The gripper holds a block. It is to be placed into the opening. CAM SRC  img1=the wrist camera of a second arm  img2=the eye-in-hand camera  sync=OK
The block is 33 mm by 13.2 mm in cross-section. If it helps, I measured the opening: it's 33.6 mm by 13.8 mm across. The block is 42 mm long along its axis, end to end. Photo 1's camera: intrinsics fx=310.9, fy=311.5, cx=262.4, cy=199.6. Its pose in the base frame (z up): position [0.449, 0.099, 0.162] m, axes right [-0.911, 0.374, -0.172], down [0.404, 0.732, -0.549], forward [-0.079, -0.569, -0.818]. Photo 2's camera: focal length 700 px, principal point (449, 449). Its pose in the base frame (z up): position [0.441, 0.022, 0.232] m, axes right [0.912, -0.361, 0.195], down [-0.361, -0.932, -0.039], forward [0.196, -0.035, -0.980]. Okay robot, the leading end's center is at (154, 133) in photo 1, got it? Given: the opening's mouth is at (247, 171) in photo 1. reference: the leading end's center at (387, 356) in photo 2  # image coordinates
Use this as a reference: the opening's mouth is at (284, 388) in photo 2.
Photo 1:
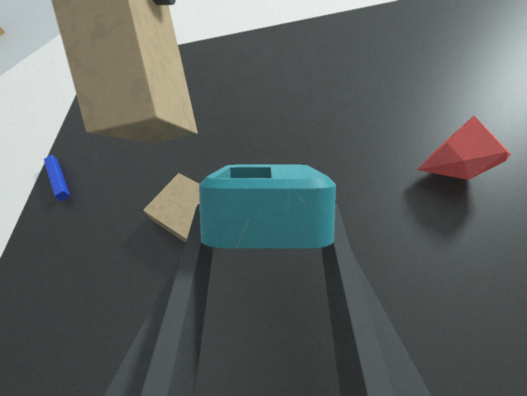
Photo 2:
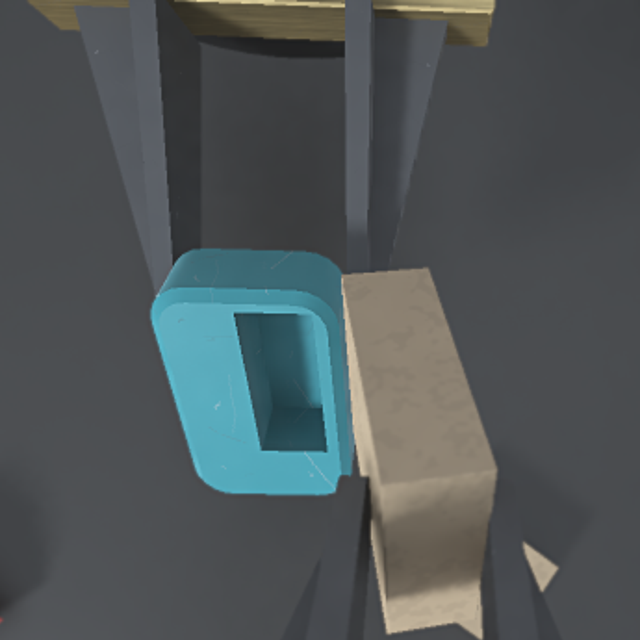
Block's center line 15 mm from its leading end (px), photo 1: (138, 68)
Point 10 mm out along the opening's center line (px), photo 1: (247, 136)
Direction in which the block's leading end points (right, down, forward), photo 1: [0.20, 0.97, 0.11]
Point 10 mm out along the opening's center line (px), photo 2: (275, 422)
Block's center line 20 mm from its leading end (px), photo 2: (407, 441)
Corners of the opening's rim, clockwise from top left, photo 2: (233, 312), (312, 314), (327, 452), (261, 450)
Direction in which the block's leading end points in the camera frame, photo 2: [-0.21, -0.72, 0.66]
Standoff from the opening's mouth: 10 mm
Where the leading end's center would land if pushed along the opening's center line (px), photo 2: (390, 322)
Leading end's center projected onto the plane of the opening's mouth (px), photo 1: (157, 177)

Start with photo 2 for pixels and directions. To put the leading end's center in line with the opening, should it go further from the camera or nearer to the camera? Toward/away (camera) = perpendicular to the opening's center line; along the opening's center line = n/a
Further

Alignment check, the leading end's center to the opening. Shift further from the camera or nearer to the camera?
Further

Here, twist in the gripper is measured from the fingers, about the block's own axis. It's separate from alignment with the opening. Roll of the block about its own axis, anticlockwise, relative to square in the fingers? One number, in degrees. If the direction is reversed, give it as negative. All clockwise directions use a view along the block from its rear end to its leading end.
0

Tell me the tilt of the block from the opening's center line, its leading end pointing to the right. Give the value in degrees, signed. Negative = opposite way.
-12

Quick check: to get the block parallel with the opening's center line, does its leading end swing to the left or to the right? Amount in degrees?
Right, 12°
